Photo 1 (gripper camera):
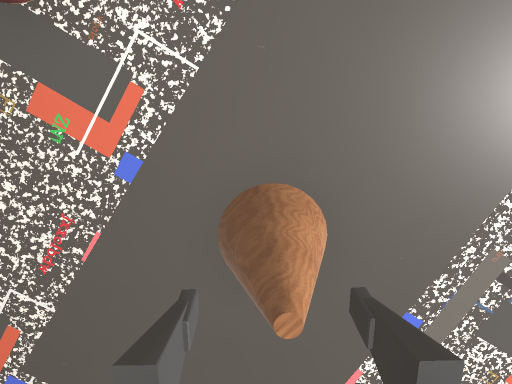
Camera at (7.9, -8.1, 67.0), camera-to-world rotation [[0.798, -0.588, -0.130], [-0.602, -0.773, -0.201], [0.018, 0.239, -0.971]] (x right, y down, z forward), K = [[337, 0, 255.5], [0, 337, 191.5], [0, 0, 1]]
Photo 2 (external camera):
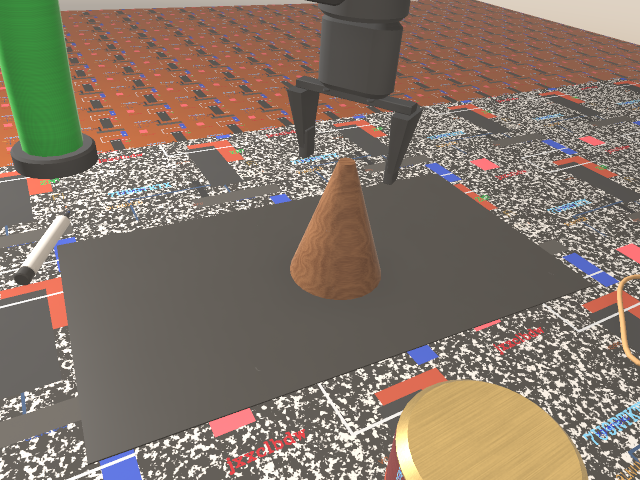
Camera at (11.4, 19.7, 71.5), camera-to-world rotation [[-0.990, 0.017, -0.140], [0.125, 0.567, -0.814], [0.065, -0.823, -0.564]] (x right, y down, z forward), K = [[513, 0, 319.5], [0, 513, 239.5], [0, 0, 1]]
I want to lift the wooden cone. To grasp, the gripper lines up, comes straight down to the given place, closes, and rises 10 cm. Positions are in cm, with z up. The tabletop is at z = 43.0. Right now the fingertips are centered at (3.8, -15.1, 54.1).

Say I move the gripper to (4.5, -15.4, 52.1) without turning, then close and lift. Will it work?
No

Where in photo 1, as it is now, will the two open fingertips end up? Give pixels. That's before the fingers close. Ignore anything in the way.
(219, 275) and (353, 274)

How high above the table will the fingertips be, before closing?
9.1 cm

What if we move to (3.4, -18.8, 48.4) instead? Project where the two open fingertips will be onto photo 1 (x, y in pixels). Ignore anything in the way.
(243, 296) and (349, 295)

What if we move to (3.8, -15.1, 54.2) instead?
(198, 304) and (350, 302)

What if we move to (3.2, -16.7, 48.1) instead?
(220, 271) and (326, 270)

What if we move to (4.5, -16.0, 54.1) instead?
(223, 309) and (372, 307)
